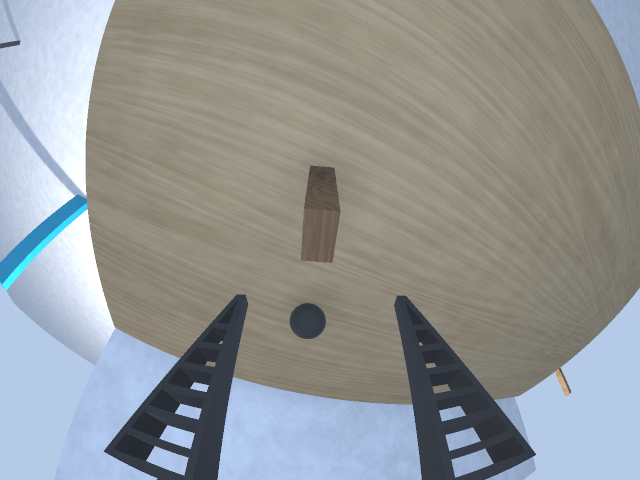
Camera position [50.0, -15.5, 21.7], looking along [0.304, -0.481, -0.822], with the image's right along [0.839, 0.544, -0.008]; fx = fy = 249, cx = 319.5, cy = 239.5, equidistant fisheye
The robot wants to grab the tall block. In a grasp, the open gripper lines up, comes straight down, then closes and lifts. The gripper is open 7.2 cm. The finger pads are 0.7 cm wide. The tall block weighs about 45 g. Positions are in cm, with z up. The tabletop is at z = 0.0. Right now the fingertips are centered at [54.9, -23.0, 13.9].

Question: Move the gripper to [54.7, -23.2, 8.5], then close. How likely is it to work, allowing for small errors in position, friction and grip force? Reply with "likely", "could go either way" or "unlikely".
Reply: could go either way
